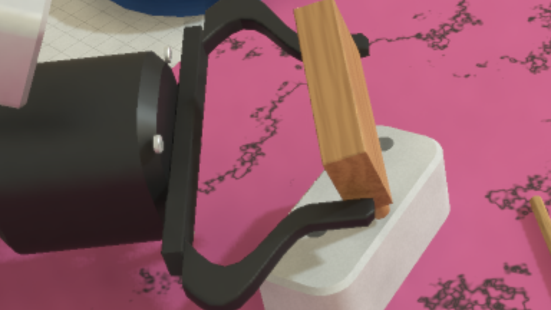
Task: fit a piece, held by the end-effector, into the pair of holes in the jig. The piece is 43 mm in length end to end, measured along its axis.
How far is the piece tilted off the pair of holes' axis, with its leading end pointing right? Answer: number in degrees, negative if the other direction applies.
10
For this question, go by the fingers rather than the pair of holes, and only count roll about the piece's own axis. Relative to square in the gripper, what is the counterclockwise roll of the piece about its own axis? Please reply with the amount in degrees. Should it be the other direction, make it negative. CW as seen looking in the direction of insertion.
7
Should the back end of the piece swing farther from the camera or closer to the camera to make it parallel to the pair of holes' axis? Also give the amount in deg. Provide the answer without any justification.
16° farther
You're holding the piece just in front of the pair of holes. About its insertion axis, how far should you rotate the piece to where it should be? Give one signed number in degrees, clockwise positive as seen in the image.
+36°
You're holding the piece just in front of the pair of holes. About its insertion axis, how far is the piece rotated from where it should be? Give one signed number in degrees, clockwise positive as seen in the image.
-36°
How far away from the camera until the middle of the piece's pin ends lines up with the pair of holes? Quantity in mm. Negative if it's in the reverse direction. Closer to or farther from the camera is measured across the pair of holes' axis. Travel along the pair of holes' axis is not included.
-3.0
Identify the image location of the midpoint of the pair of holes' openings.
(350, 185)
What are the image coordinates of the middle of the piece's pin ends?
(368, 155)
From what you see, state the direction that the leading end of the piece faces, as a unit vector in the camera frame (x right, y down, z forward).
[0.23, 0.59, 0.78]
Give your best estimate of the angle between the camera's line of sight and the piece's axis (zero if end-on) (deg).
35
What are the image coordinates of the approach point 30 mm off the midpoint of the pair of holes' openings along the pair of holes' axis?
(336, 109)
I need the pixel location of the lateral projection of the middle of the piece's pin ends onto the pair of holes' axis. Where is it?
(346, 165)
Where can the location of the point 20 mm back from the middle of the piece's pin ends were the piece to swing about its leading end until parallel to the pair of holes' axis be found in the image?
(359, 104)
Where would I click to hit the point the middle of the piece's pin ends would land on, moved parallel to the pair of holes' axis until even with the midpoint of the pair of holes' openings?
(371, 174)
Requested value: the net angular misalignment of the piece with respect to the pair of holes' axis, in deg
19
